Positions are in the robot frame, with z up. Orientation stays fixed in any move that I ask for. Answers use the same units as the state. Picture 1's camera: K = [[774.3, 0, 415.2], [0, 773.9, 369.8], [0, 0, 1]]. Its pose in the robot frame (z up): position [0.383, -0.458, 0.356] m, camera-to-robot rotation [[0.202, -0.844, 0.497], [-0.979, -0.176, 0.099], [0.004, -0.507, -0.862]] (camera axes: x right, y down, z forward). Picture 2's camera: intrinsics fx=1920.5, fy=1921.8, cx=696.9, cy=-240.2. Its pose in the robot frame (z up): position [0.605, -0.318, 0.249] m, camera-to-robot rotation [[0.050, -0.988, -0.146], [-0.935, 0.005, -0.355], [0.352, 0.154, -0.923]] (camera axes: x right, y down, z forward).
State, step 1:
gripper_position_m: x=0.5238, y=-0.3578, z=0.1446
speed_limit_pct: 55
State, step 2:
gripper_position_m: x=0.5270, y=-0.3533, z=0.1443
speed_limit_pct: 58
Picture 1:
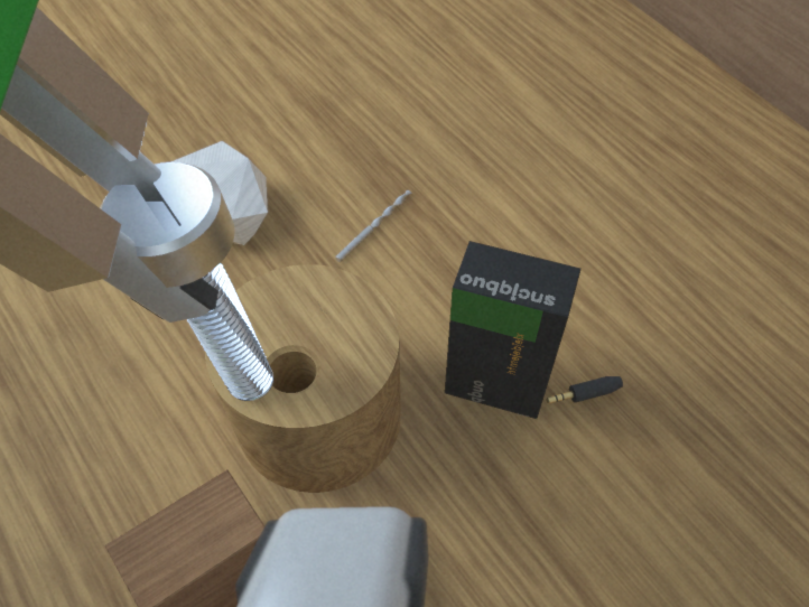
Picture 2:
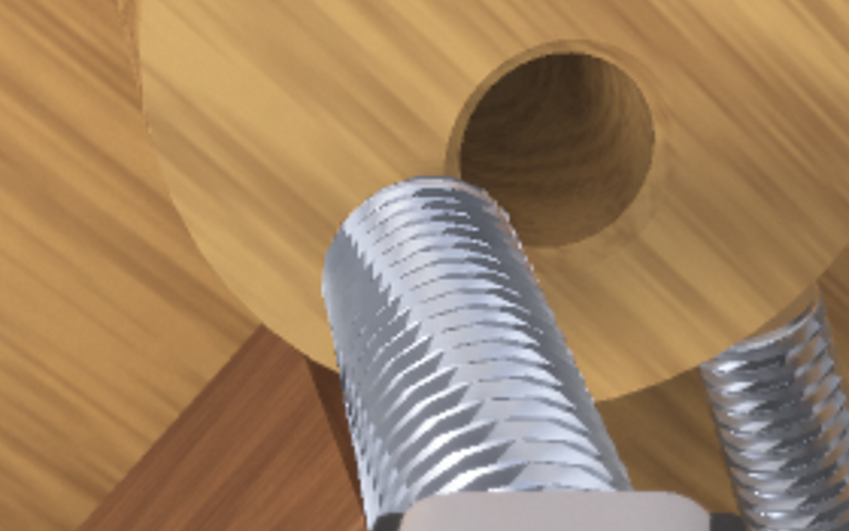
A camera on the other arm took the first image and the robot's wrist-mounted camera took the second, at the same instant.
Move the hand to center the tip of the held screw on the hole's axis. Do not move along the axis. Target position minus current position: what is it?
x=0.0098, y=-0.0146, z=0.0000
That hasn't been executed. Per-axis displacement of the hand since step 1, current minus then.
x=0.0032, y=0.0045, z=-0.0003
